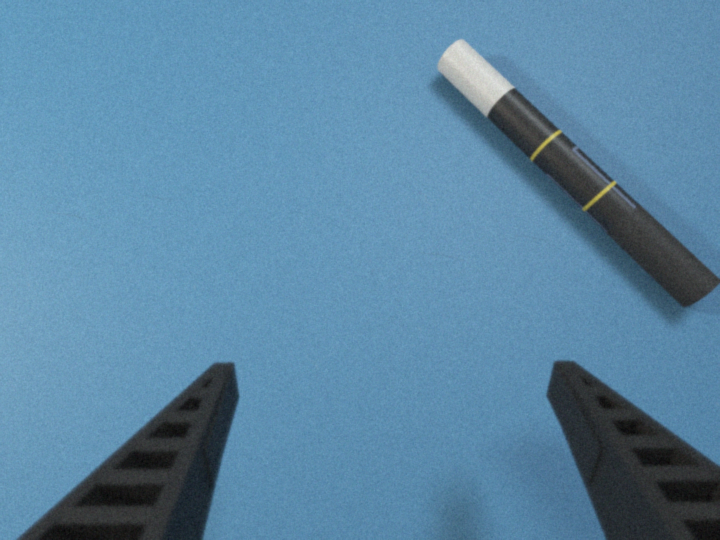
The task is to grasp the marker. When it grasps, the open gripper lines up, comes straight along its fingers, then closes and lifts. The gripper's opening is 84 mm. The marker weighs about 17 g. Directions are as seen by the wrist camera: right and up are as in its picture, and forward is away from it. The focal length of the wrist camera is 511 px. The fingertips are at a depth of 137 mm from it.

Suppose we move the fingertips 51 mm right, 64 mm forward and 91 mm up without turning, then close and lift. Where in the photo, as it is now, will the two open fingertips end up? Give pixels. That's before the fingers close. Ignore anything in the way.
(406, 112) and (619, 112)

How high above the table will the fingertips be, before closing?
22 mm

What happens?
The fingers miss it, and close on air.
